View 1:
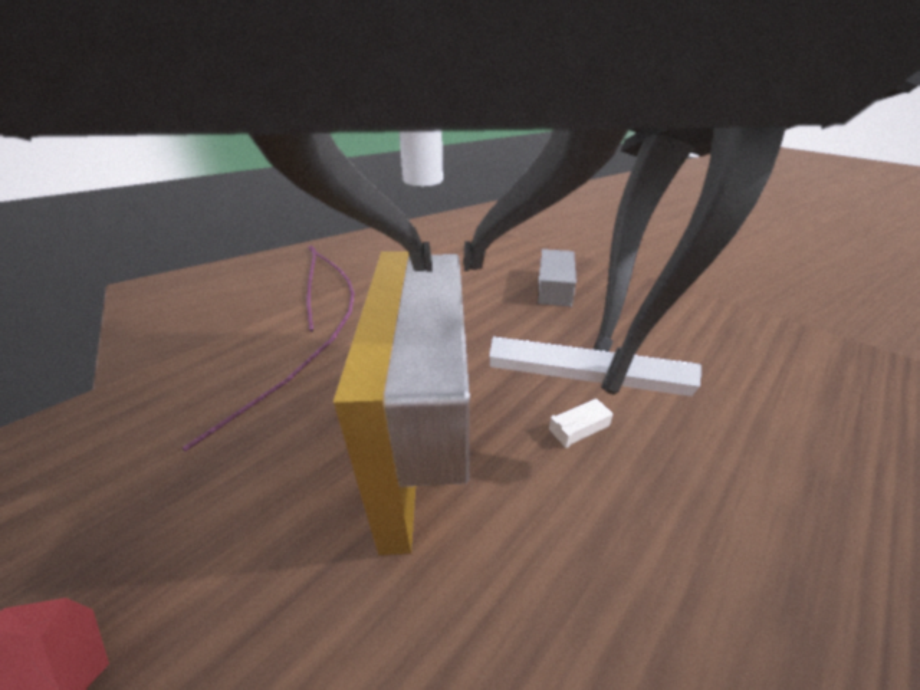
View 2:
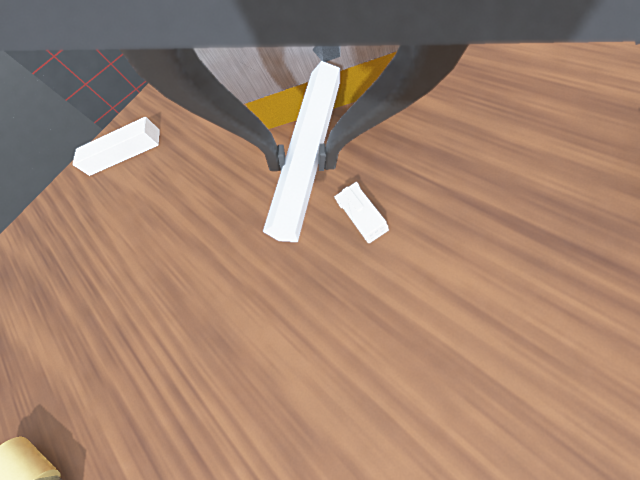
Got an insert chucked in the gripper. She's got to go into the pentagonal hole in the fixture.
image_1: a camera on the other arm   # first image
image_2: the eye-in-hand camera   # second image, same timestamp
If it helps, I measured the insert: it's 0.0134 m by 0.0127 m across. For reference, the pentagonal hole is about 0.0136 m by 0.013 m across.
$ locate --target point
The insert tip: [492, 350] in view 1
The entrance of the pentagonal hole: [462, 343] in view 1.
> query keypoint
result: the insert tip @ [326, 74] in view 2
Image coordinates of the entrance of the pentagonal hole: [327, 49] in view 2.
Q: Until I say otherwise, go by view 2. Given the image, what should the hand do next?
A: Swing the insert's rear end 16.0° right and 3.8° to the near side, pivoting on its tip. Shift the insert 0.15 cm right and 0.32 cm to the near side. Then slide it straight in.
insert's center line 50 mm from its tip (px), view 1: [614, 367]
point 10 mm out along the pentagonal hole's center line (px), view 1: [485, 342]
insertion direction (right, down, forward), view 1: [-1.00, 0.03, -0.03]
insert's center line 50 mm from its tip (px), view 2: [300, 166]
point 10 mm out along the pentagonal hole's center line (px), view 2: [329, 63]
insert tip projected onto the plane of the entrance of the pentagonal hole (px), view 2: [325, 55]
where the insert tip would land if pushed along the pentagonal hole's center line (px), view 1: [462, 351]
